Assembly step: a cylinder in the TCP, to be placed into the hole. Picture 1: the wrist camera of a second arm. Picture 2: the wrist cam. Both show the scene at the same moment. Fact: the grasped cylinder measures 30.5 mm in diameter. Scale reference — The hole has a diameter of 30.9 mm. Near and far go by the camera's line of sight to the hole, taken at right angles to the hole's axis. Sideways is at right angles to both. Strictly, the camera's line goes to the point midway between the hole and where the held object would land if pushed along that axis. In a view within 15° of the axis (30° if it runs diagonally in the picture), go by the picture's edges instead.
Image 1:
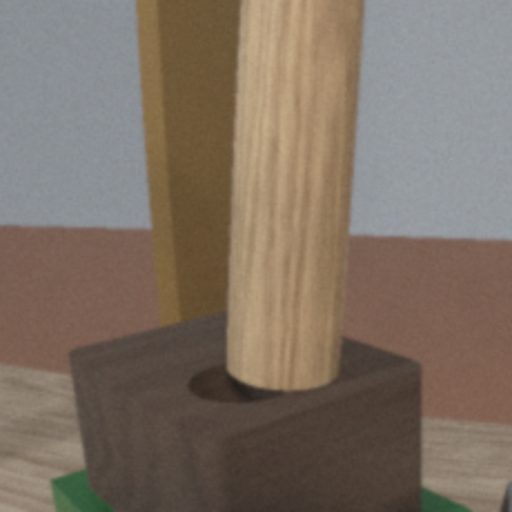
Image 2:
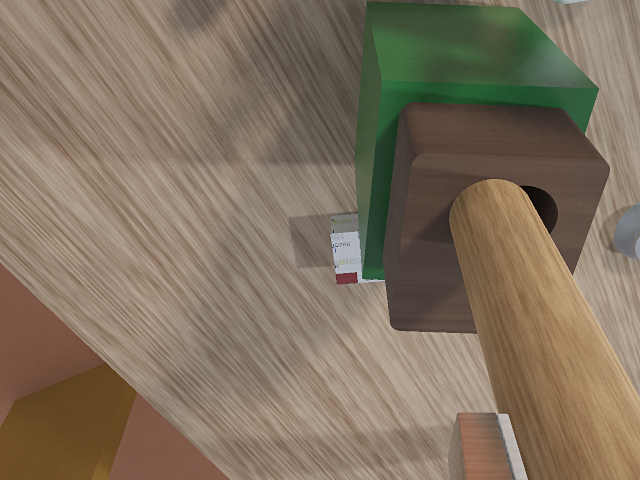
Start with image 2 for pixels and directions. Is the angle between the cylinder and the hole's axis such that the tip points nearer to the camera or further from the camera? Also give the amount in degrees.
7° further
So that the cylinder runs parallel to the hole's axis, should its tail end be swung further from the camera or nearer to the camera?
further
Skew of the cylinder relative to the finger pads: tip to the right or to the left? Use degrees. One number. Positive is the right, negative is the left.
+4
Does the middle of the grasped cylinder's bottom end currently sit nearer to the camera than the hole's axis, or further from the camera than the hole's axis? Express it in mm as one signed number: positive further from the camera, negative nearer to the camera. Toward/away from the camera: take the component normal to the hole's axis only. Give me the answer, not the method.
-8
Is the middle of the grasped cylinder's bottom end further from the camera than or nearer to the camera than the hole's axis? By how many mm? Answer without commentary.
8 mm nearer
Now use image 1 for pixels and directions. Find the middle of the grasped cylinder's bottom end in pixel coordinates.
(282, 366)
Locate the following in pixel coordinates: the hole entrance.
(245, 380)
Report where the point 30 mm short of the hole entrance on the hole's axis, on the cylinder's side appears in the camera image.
(236, 271)
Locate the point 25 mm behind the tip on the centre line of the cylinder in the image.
(287, 278)
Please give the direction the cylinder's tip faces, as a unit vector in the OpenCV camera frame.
[-0.06, 0.96, 0.26]
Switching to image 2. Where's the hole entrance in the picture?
(516, 220)
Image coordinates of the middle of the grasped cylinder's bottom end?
(490, 216)
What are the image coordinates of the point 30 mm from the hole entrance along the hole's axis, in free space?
(538, 269)
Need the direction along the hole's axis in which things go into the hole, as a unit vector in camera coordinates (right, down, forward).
[0.01, -0.58, 0.82]
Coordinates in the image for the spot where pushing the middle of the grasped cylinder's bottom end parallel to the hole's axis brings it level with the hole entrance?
(489, 213)
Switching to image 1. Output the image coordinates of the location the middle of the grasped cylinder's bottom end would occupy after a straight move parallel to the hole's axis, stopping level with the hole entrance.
(283, 373)
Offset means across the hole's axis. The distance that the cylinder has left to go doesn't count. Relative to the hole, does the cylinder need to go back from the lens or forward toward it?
Forward toward the lens, 4 mm.
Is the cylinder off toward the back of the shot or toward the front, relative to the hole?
Toward the back
